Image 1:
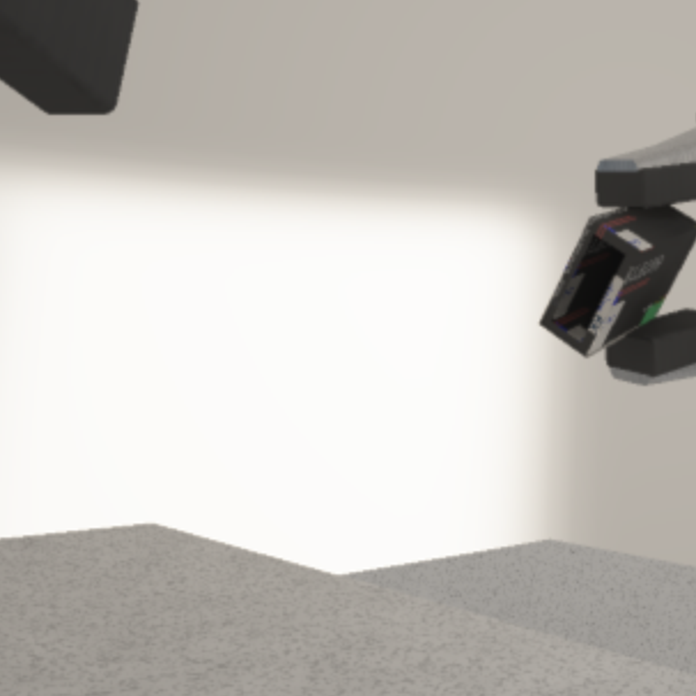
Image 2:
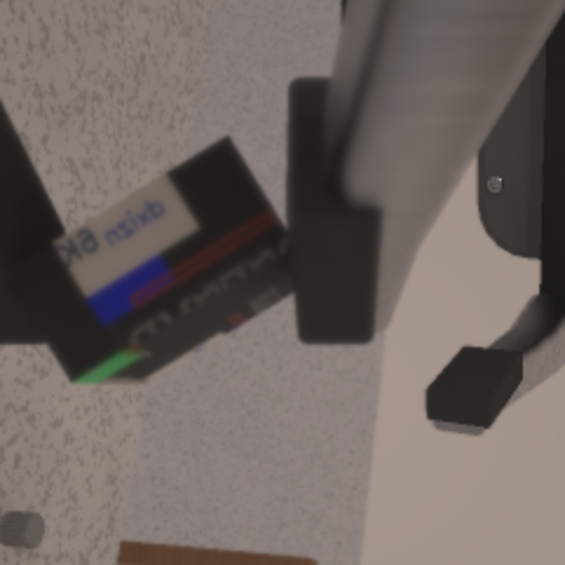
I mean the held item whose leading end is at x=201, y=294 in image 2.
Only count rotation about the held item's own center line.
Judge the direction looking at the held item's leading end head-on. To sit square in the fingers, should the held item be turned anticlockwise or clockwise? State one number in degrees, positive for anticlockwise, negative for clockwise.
32
